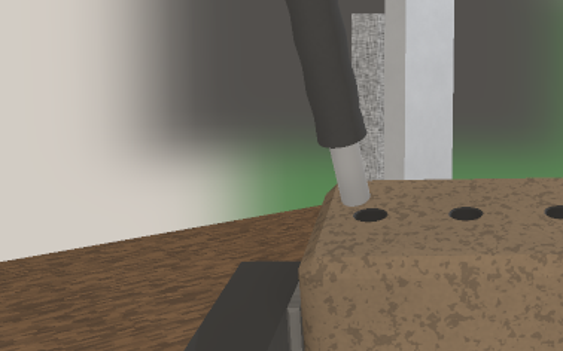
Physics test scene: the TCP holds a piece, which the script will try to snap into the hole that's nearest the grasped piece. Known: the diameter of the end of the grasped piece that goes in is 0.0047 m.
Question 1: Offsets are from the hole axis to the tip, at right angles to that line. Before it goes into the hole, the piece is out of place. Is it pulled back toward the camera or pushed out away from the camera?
Pulled back
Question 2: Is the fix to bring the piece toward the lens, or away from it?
Away from the lens, 4 mm.
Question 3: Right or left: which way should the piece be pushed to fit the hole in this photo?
It should be pushed to the right.
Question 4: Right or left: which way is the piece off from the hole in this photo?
It's off to the left.
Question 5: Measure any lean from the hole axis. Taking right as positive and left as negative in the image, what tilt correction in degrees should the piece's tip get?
-8°
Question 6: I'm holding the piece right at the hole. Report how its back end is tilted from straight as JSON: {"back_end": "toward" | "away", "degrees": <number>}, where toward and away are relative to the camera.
{"back_end": "toward", "degrees": 7}
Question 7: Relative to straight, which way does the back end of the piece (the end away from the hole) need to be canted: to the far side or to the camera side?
Far side
